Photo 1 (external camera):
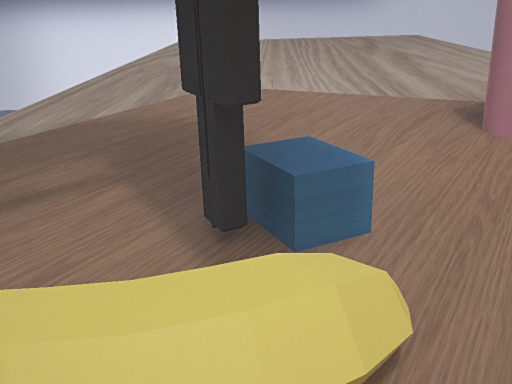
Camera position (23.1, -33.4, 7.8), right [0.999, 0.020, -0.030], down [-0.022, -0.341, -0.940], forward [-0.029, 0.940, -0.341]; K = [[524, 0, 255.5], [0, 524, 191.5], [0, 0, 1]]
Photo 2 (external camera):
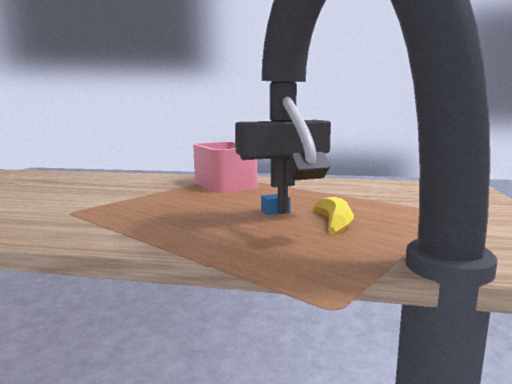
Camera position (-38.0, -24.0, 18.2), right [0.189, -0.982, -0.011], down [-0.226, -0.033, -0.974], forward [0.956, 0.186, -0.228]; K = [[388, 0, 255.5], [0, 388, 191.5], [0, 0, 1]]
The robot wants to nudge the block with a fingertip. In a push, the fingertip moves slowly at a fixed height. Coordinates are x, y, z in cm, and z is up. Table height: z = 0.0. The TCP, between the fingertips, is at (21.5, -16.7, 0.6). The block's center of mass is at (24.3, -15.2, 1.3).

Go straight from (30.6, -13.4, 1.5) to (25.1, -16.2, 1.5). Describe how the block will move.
It slides, and turns clockwise by about 25° (seen from above).
